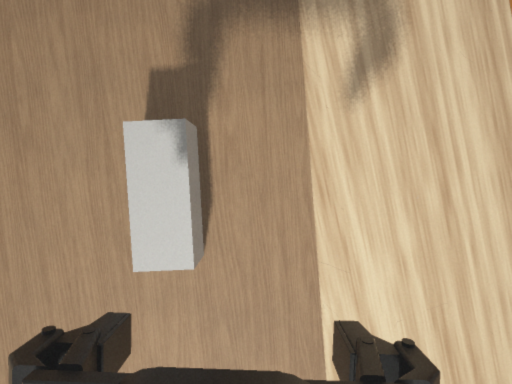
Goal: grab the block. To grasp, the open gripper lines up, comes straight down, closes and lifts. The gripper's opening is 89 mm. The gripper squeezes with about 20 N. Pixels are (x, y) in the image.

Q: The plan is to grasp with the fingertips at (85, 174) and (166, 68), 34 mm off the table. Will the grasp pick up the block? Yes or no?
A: No
